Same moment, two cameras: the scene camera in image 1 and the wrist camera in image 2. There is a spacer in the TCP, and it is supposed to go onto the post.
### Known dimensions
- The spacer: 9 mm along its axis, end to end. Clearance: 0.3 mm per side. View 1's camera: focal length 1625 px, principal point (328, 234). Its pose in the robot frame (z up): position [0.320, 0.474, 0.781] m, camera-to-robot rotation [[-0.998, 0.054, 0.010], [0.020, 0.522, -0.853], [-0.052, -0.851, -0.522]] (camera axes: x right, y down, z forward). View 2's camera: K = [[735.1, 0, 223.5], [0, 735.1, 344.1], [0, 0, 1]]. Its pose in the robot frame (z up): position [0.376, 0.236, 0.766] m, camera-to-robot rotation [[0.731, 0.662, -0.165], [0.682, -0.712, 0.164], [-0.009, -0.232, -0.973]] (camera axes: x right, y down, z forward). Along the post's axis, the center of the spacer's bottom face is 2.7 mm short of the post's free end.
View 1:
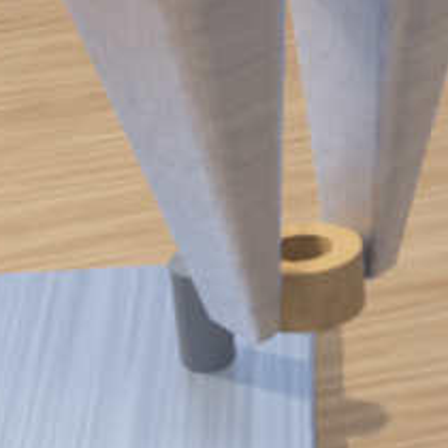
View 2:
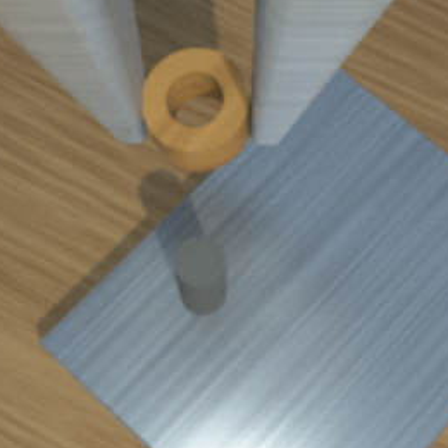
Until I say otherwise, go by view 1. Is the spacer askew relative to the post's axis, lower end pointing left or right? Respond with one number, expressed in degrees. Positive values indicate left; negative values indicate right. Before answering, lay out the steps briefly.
Lower end at (304, 306)
10 mm back along its center line: (299, 242)
If it were straight, that would be at (300, 247)
The difference has a component of 0.9 px left
At about 7.13 px/mm, that's 0.9 / 7.13 = 0.1 mm
Its upper end leans asin(0.1 / 10) = 1° that way, so its lower end points right
So: -1

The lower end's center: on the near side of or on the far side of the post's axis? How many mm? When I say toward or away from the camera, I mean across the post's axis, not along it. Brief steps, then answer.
View 1: lower end at (304, 306), post at (197, 261)
View 2: lower end at (201, 123), post at (199, 261)
Let g be the gap along the axis, d the offset away from view 1's camera, and s the offset to the right in view 1
s ≈ 15.2 mm
In view 1 it looks -8.1 mm out along the axis: 0.85 g + 0.53 d - 0.02 s = -8.1
In view 2 it looks 23.7 mm out along the axis: 0.34 g - 0.65 d + 0.67 s = 23.7
Solving: g = 2.9 mm, d = -19.3 mm
So: 19.3 mm to the near side

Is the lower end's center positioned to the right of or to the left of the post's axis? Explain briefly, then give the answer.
Lower end at (304, 306), post at (197, 261)
Gap along the axis ≈ 2.7 mm
Pushed straight on, it lands at (306, 322)
Its miss has a component of 102.1 px right
Scale that way ≈ 6.74 px/mm
Offset = 102.1 / 6.74 = 15.1 mm
So: Right

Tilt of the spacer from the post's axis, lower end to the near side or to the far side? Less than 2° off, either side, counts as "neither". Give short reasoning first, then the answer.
If it were straight, the spacer would be seen about 56° from end-on
It's seen about 64° from end-on
Its upper end leans 64 - 56 = 8° to the far side, so its lower end points to the near side
So: Near side

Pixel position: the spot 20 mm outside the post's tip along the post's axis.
(184, 146)

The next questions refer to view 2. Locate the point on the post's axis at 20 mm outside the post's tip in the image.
(193, 213)

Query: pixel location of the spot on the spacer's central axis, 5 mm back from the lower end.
(197, 110)

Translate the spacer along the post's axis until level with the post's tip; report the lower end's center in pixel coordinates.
(202, 131)

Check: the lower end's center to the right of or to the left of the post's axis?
Right

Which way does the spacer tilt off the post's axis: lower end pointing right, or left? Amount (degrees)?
5° right
